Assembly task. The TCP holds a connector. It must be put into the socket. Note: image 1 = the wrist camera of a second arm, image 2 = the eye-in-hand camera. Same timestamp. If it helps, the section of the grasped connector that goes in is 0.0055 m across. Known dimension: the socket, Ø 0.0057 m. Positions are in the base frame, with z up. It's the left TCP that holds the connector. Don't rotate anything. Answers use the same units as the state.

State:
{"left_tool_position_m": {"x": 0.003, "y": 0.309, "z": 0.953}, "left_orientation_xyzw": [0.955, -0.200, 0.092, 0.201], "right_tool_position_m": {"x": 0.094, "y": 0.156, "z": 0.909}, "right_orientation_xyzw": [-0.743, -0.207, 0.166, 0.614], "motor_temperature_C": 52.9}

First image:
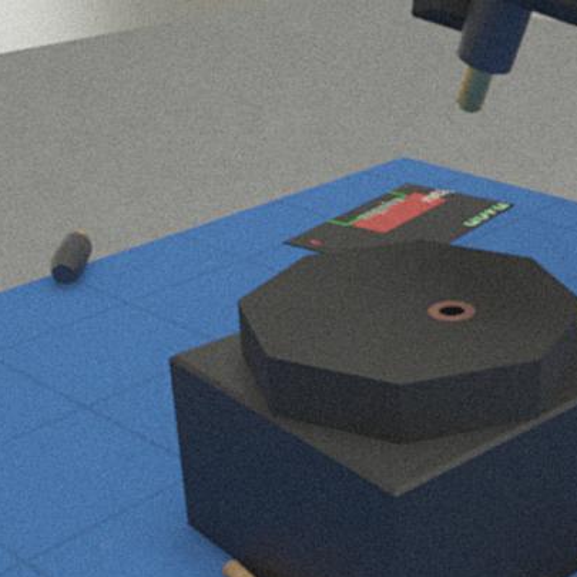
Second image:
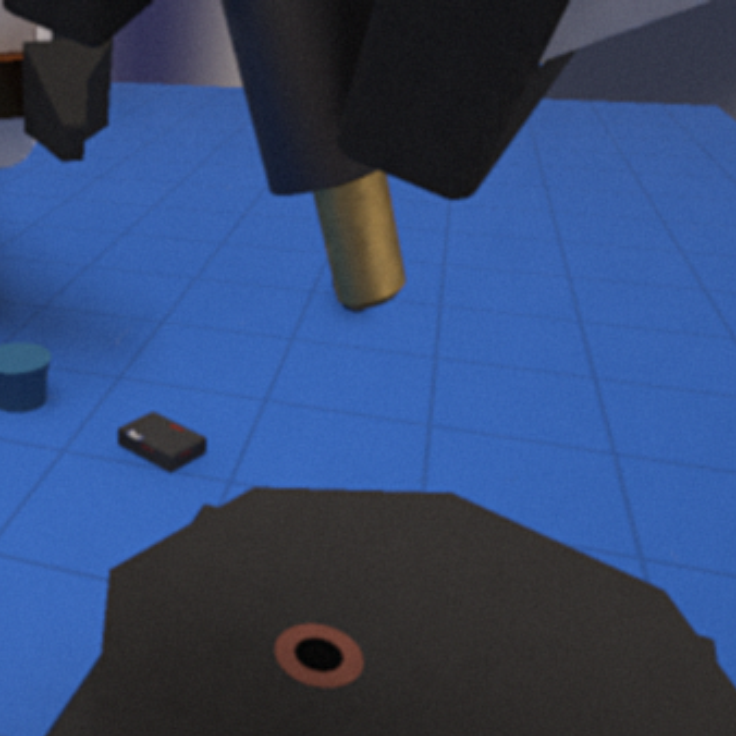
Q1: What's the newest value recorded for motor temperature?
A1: 52.9 C
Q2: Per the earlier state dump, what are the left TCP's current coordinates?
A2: {"x": 0.003, "y": 0.309, "z": 0.953}
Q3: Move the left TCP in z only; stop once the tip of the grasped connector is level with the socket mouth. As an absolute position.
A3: {"x": 0.003, "y": 0.309, "z": 0.908}
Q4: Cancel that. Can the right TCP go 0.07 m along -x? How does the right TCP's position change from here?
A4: {"x": -0.070, "y": 0.000, "z": 0.000}
